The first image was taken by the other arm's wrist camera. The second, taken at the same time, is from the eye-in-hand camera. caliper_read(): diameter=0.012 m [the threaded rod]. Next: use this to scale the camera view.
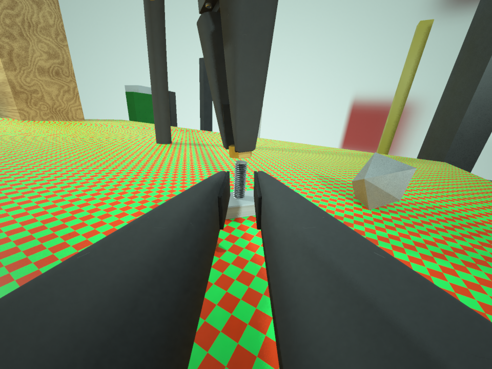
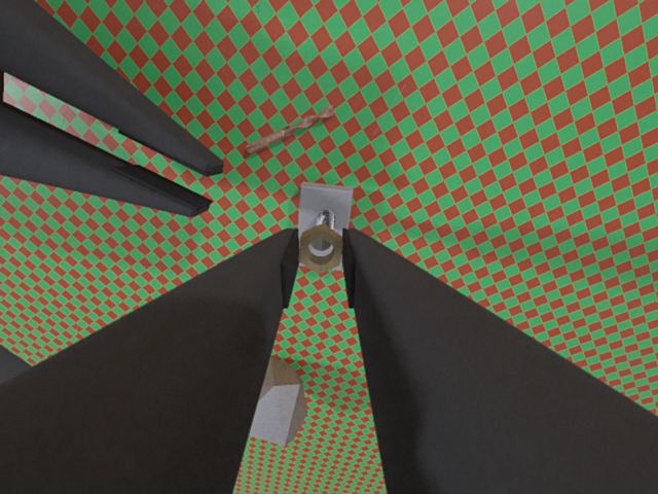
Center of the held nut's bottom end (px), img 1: (240, 156)
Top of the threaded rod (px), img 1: (241, 161)
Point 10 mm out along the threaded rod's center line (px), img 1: (241, 151)
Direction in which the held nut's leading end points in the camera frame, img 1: [0.04, 0.95, 0.32]
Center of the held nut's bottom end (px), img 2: (320, 244)
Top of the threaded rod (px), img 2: (320, 241)
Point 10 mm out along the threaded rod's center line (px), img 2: (318, 249)
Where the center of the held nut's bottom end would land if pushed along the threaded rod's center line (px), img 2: (321, 240)
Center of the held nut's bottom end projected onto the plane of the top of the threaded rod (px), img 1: (240, 161)

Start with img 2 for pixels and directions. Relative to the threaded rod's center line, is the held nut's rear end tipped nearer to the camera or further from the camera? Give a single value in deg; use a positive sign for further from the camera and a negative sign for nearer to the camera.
-5.6

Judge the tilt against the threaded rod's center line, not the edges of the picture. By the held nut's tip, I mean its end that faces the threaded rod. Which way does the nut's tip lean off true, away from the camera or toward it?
Away
